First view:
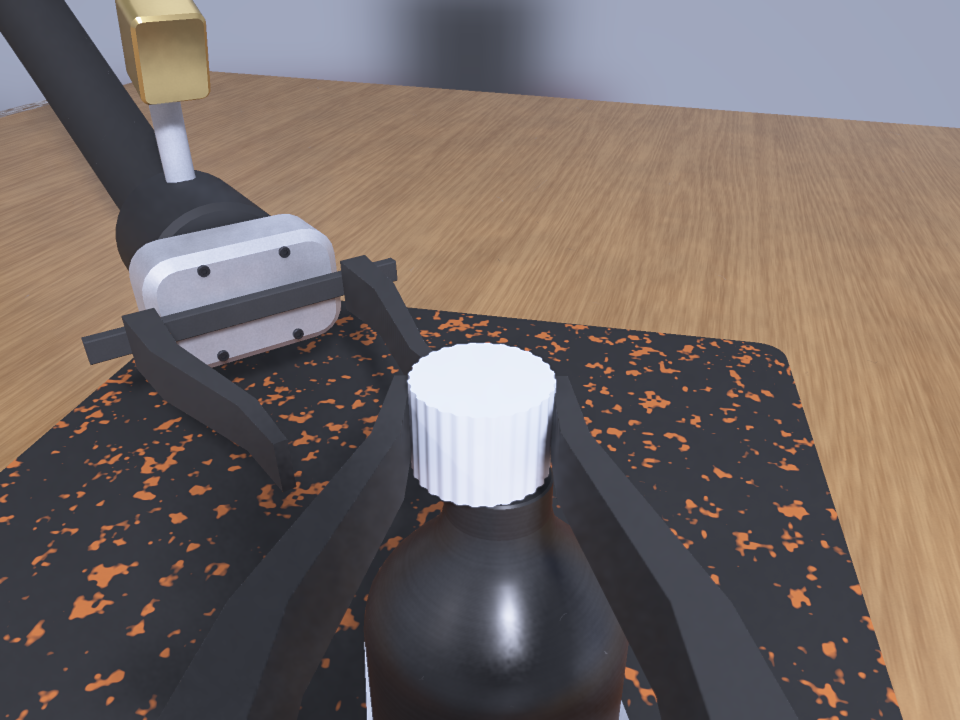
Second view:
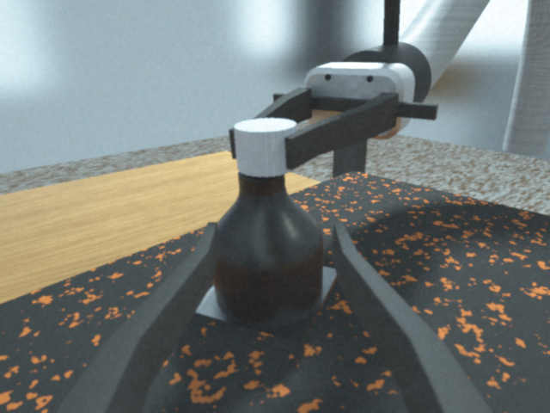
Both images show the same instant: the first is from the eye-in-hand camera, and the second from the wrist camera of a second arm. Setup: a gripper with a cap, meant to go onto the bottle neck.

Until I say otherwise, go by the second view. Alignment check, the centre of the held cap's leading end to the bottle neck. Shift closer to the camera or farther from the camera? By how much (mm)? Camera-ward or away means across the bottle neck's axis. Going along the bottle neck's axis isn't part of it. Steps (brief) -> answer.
The second view: leading end at [267, 166], bottle neck at [261, 171]
The first view: leading end at [480, 461], bottle neck at [498, 472]
Let g be the gap along the axis, d the offset away from the second view's camera, and s the offset to the right in the second view
s ≈ 3.6 mm
In the second view it looks 2.3 mm out along the axis: 0.94 g + 0.35 d = 2.3
In the first view it looks 2.7 mm out along the axis: 0.81 g - 0.46 d - 0.36 s = 2.7
Solving: g = 3.4 mm, d = -2.6 mm
=> farther, 2.6 mm
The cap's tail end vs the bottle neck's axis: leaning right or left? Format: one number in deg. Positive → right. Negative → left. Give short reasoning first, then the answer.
Leading end at [267, 166]
20 mm back along its center line: [265, 132]
If it were straight, that would be at [265, 133]
The difference has a component of 0.5 px right
At about 1.78 px/mm, that's 0.5 / 1.78 = 0.3 mm
Its tail end leans asin(0.3 / 20) = 1° that way, so its leading end points left
=> 1
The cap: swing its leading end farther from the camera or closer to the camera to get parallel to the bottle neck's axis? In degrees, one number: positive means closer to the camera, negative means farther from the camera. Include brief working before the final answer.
Leading end at [267, 166]
20 mm back along its center line: [265, 132]
If it were straight, that would be at [265, 133]
The difference has a component of 0.3 px farther from the camera
At about 0.47 px/mm, that's 0.3 / 0.47 = 0.6 mm
Its tail end leans asin(0.6 / 20) = 2° that way, so its leading end points closer to the camera
=> -2
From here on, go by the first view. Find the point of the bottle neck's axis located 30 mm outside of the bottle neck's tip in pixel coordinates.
[499, 367]
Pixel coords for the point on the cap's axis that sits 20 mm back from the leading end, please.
[481, 393]
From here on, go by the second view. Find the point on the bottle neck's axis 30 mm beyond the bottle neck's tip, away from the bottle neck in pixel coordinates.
[257, 120]
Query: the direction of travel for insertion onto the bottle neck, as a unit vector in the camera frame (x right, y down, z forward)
[0.05, 0.89, 0.45]
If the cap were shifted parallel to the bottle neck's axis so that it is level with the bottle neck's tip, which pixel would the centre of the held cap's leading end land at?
[267, 172]
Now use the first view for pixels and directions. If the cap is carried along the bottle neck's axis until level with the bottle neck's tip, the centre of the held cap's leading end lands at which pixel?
[480, 472]
